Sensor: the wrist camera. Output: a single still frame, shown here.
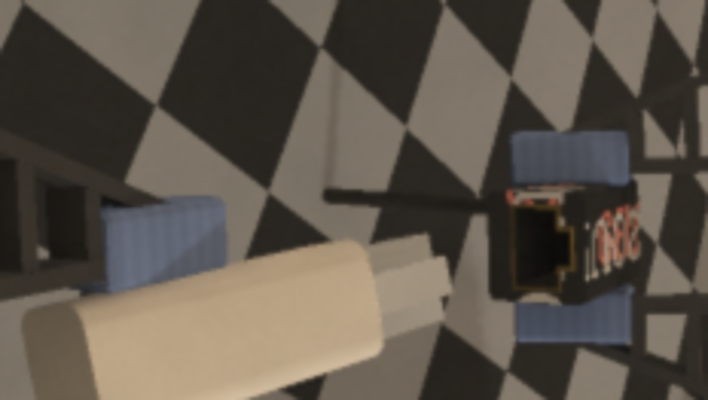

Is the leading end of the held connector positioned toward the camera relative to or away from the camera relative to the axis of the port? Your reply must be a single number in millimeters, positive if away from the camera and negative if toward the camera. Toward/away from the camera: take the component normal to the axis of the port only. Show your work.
Tip at (419, 278), port at (536, 247)
Gap along the axis ≈ 27.4 mm
Pushed straight in, it lands at (508, 250)
Its miss has a component of 27.0 px away from the camera
Scale that way ≈ 5.86 px/mm
Offset = 27.0 / 5.86 = 4.6 mm
=> 4.6
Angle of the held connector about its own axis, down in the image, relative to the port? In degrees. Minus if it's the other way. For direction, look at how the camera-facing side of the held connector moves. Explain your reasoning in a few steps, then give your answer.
Across its tip, its midline runs from (410, 236) to (427, 320)
Matched to the port, that would run from (416, 235) to (421, 320)
So it's rolled about 11° up in the image
=> -11
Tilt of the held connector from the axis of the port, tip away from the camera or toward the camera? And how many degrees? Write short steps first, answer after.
If it were straight, the held connector would be seen about 32° from end-on
It's seen about 42° from end-on
Its back end leans 42 - 32 = 10° away from the camera, so its tip points toward the camera
=> toward, 10°
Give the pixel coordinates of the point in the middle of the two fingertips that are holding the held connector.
(206, 336)
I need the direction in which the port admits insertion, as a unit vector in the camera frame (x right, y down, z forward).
[0.57, -0.03, 0.82]
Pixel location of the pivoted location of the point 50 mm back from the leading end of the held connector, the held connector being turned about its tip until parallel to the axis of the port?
(169, 352)
